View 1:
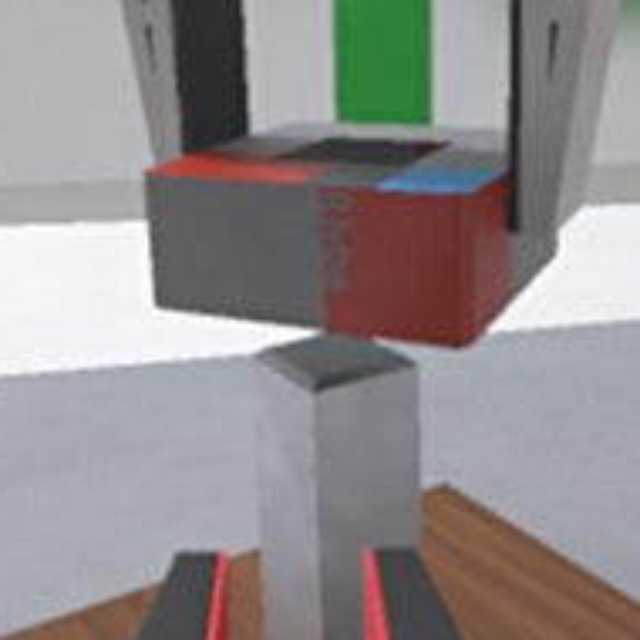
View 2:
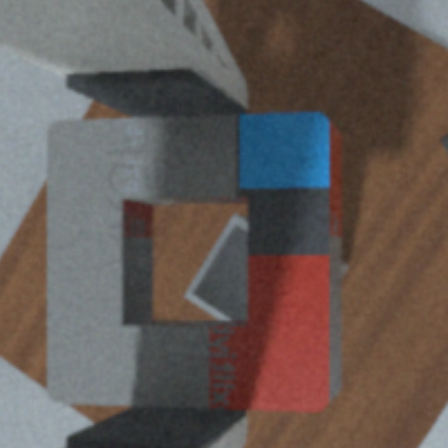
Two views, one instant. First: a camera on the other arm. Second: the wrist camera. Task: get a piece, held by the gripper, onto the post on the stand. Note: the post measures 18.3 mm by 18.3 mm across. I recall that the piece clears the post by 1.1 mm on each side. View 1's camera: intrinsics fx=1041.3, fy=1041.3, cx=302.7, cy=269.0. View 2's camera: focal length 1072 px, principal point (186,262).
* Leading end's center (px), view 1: (366,280)
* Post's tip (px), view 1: (332,350)
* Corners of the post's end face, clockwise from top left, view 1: (262,347), (347,326), (405,354), (315,378)
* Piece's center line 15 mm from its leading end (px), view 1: (364,179)
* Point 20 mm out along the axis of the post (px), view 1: (328,219)
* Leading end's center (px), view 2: (210,262)
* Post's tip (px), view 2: (247,281)
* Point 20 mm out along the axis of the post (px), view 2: (225,283)
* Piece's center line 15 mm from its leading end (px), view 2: (189,262)
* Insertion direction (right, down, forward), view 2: [0.24, 0.00, 0.97]
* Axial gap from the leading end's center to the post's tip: 9.9 mm
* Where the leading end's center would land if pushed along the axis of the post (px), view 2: (221,262)
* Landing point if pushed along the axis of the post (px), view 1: (368,342)
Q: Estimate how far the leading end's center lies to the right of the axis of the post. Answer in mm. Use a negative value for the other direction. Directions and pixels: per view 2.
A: -4.9
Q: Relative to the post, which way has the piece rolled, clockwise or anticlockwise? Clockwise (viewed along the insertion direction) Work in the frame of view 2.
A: Anticlockwise
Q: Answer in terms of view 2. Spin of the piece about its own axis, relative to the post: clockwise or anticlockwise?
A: Anticlockwise
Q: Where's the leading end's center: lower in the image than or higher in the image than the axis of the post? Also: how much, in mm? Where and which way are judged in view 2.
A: Higher, 3.6 mm
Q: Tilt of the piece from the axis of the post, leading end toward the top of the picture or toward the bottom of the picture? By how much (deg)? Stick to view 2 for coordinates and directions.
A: 0 degrees
